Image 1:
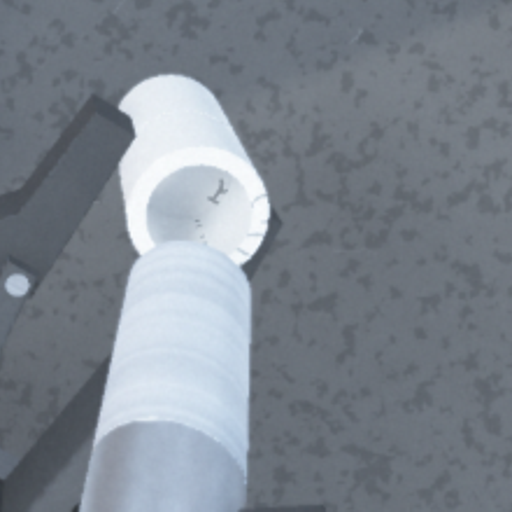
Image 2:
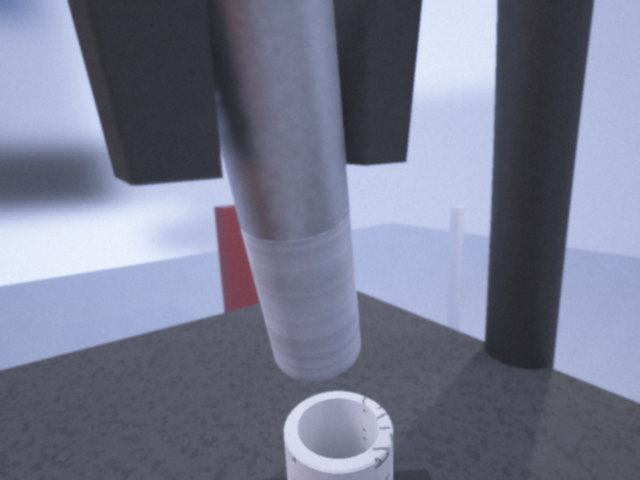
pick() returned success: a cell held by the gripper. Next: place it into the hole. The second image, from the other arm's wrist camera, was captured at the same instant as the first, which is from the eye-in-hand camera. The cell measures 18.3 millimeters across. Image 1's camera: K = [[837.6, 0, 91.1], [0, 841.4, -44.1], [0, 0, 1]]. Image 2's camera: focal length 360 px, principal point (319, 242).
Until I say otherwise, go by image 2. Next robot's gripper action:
Swing the cell's back end 4° to the right and 17° further from the camera, pivoting on its tip. Shift the cell 3.9 mm to the right and 3.3 mm further from the camera. Then slide it straight in.
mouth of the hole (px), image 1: (198, 215)
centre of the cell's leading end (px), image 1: (189, 289)
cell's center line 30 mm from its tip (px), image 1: (168, 469)
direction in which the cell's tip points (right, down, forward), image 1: [0.19, -0.34, 0.92]
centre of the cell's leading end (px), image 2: (317, 345)
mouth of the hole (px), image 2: (338, 425)
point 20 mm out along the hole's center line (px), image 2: (335, 348)
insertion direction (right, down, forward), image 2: [0.04, 0.97, 0.24]
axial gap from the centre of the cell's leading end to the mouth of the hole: 22.9 mm
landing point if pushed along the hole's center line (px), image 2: (321, 436)
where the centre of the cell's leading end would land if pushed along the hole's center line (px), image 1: (170, 219)
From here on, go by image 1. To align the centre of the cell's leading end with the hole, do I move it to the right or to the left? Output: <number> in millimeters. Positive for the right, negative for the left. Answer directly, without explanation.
+5.0
